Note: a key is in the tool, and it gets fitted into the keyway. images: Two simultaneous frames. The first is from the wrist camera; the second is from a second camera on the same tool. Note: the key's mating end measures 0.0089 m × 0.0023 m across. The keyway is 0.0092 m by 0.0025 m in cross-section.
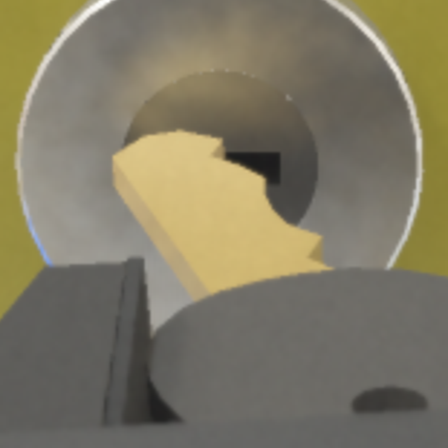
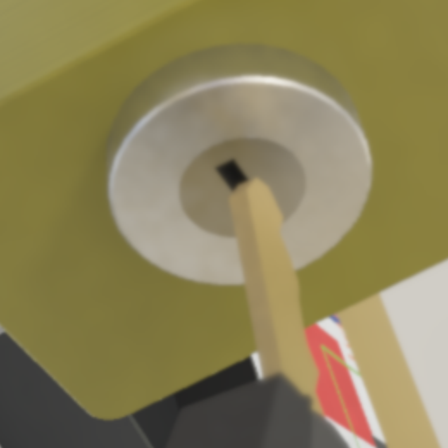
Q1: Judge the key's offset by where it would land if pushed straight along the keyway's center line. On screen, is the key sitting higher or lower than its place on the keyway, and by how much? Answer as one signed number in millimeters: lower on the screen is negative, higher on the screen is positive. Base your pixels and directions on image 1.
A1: +2.9 mm

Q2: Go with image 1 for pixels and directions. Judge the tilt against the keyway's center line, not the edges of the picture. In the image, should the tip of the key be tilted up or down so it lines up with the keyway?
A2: down

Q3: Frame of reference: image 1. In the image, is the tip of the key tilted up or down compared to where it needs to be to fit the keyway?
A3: up

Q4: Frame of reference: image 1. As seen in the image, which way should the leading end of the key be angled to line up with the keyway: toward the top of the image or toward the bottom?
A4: bottom

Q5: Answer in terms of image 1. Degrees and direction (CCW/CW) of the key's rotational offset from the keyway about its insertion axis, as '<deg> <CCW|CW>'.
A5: 5 CCW

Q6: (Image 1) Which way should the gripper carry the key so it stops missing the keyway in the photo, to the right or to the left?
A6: It should carry it to the right.

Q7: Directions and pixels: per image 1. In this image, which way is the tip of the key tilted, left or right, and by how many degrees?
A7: Left, 18 degrees

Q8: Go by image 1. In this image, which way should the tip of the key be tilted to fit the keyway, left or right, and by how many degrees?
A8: Right, 18 degrees

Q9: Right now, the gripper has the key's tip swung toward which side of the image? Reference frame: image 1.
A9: Left
